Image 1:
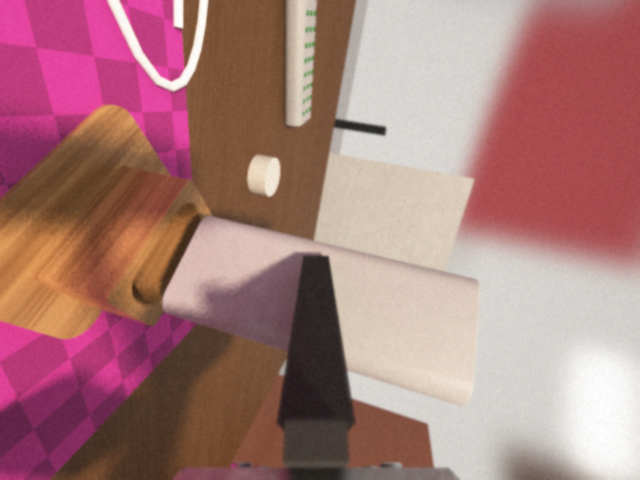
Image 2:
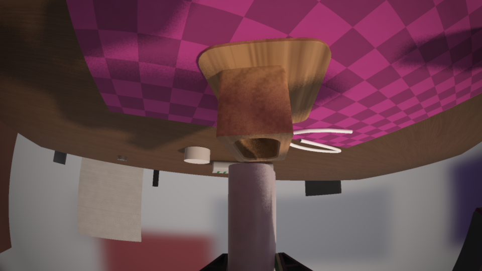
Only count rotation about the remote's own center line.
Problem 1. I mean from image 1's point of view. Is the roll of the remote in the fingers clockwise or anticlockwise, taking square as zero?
Anticlockwise

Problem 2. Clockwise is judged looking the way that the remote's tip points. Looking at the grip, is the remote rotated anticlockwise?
Yes

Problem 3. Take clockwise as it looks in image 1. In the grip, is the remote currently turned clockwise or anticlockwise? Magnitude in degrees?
Anticlockwise, 14 degrees
